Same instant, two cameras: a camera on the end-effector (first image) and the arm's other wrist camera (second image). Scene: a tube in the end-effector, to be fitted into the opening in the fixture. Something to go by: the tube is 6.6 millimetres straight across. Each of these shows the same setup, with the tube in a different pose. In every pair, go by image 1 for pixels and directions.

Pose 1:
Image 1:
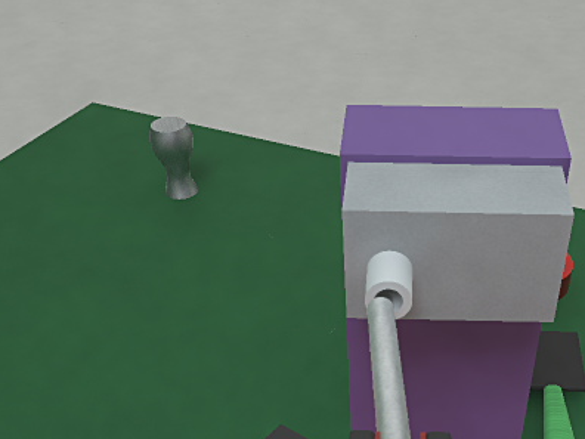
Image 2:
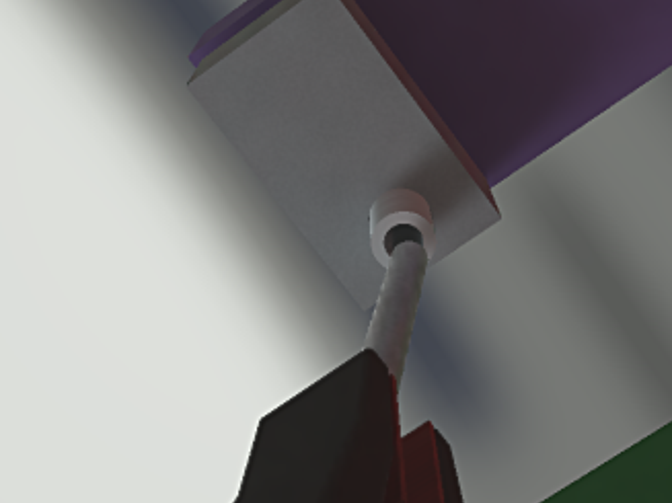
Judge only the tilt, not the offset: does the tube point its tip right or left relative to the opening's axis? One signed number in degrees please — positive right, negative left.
-5
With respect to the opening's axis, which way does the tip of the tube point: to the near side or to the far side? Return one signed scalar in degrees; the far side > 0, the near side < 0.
+8
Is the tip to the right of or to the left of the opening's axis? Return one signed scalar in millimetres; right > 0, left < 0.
-2
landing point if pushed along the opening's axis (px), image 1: (380, 300)
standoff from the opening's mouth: 4 mm

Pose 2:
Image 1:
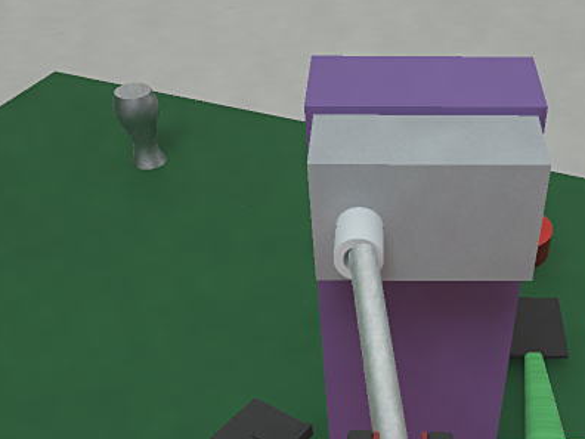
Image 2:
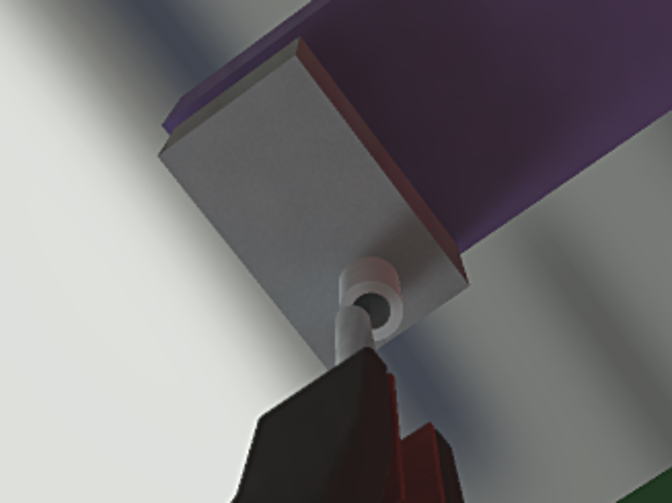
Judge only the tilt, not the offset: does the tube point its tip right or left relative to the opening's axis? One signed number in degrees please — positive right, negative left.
-7
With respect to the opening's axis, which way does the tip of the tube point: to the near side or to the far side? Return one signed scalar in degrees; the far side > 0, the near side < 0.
-6
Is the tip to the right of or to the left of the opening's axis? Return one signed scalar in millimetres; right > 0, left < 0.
+1
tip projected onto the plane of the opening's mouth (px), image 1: (362, 247)
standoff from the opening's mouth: 3 mm

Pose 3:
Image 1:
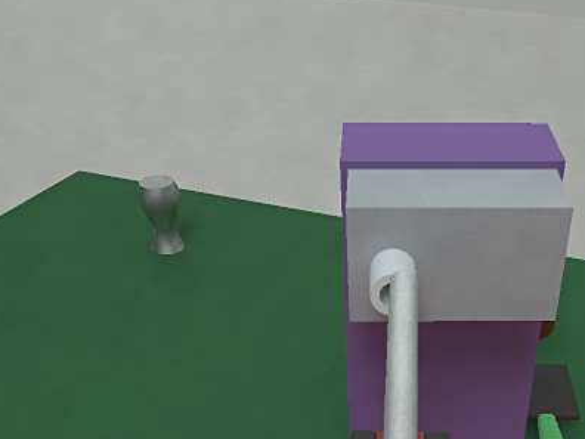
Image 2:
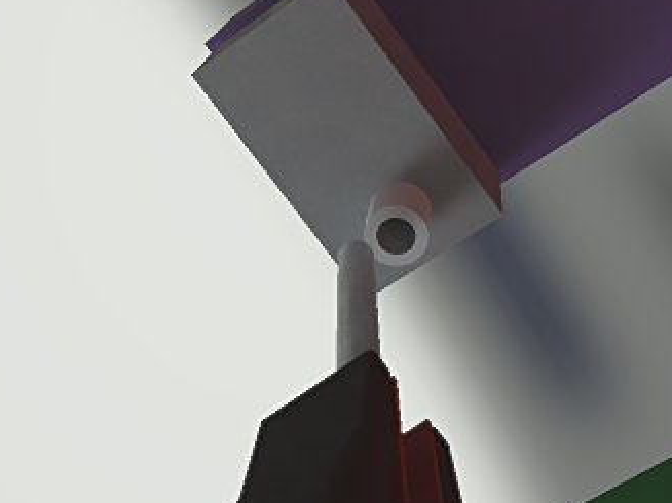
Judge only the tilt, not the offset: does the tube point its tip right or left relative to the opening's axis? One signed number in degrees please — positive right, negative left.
+3
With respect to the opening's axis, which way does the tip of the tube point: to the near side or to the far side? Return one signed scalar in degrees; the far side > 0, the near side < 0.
-6
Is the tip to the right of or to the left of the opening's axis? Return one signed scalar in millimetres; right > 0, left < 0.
+3
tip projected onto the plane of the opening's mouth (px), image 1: (403, 270)
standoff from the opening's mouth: 5 mm

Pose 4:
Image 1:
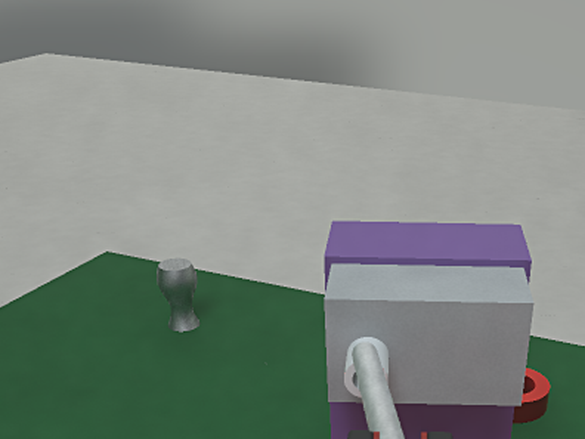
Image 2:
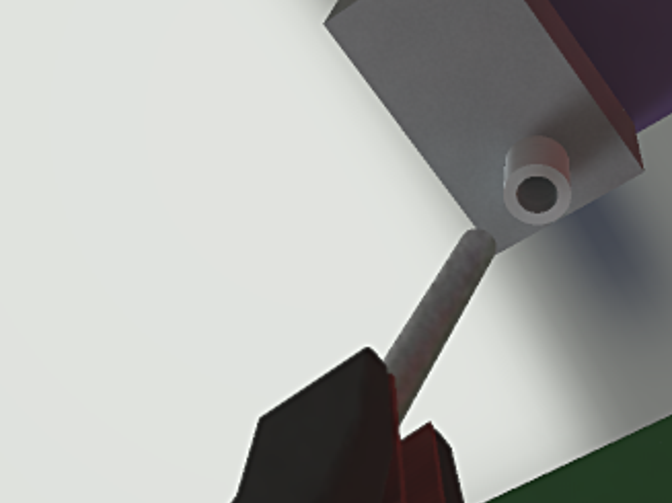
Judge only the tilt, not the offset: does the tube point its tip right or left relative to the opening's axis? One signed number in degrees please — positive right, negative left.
-8
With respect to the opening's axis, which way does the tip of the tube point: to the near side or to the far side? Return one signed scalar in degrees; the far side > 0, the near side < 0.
+9
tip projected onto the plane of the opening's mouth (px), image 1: (366, 340)
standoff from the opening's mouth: 7 mm
